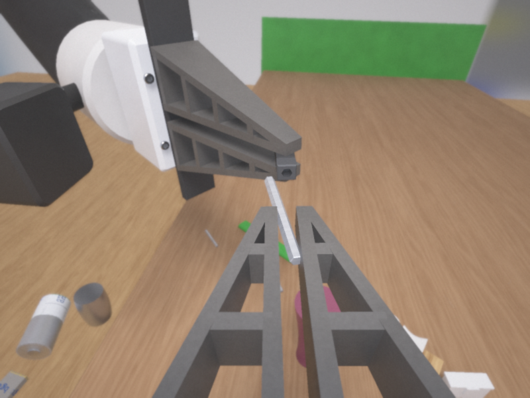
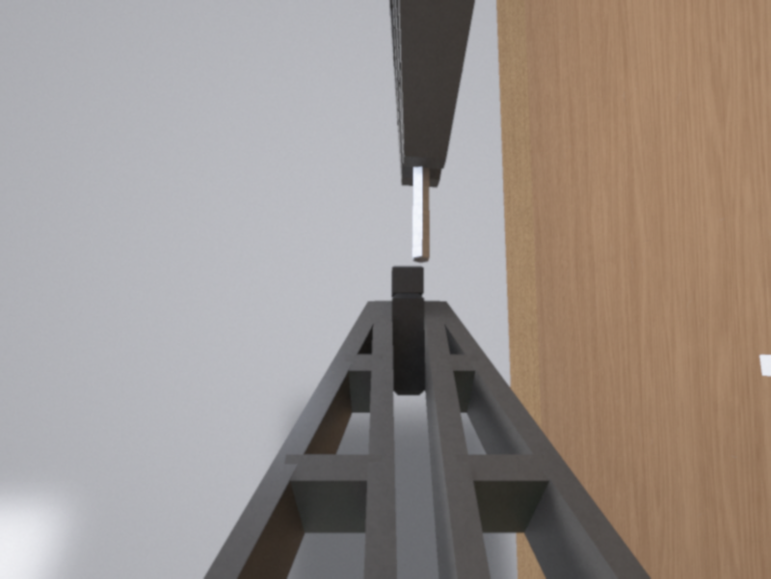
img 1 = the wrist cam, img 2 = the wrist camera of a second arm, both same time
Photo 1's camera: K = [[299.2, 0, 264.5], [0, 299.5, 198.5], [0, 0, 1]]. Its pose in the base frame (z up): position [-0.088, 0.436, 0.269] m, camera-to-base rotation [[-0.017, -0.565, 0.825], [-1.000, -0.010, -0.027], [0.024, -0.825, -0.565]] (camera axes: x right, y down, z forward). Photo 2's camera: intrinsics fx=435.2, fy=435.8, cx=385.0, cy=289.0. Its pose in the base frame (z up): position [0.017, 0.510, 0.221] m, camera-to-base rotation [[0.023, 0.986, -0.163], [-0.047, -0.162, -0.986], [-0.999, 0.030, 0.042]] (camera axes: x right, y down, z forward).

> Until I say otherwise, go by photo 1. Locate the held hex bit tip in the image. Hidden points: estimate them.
(269, 180)
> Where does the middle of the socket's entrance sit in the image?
(286, 173)
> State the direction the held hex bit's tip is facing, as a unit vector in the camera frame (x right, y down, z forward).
[-0.17, -0.60, 0.78]
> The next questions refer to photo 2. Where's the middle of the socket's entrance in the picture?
(406, 269)
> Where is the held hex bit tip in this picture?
(421, 260)
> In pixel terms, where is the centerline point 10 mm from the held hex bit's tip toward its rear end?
(421, 211)
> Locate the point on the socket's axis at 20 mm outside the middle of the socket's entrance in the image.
(406, 172)
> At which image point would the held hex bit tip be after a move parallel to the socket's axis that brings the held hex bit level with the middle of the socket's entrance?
(421, 262)
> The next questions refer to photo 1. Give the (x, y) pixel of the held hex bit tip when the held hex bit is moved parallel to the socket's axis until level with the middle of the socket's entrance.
(269, 179)
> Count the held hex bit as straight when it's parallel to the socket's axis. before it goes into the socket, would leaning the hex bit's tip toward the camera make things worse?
yes
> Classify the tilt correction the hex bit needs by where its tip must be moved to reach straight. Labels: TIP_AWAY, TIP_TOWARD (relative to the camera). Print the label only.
TIP_AWAY
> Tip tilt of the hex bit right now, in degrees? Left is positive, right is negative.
+9°
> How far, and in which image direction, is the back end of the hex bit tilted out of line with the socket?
9° to the right
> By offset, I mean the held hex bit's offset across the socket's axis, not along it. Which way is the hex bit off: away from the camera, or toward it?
away
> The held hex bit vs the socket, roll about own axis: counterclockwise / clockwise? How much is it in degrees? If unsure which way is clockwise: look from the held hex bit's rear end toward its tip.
0°
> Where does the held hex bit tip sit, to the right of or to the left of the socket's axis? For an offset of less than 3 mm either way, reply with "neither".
Left
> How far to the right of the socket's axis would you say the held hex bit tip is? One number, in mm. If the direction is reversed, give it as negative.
-6.2
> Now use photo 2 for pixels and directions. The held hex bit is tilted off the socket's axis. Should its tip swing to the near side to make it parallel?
No
